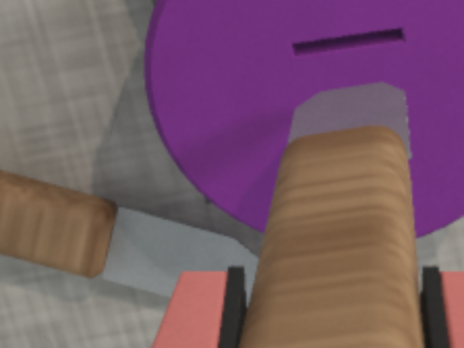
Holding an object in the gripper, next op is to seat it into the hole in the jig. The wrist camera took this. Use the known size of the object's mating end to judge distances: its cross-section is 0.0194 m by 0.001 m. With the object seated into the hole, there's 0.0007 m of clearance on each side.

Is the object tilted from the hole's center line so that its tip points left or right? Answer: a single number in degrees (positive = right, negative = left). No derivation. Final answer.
1

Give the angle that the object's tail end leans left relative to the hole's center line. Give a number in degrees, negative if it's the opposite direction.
1

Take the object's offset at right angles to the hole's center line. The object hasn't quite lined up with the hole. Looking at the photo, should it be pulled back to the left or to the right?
It should be pulled back to the left.

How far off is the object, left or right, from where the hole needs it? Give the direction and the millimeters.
1 mm right

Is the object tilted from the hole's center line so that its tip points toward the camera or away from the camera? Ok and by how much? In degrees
Away, 7°

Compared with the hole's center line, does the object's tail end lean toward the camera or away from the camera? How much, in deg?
Toward, 7°

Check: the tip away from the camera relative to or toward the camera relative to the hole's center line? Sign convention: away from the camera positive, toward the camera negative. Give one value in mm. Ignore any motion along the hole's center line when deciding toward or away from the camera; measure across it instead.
5
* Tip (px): [351, 88]
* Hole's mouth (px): [347, 43]
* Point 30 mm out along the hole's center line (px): [347, 116]
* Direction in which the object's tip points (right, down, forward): [0.04, -0.36, 0.93]

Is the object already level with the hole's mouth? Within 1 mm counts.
No
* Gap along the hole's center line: 10 mm
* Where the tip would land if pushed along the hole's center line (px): [350, 65]
